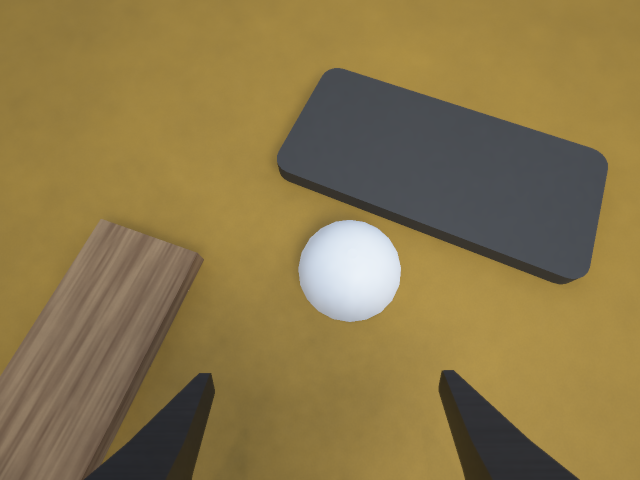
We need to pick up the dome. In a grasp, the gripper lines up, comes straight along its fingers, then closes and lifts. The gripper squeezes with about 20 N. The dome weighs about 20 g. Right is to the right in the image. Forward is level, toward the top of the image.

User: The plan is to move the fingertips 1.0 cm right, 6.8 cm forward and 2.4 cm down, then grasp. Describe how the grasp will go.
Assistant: The fingers miss it, and close on air.

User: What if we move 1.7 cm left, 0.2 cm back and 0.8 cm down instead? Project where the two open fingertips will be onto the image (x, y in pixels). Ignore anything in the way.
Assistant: (165, 389) and (378, 387)
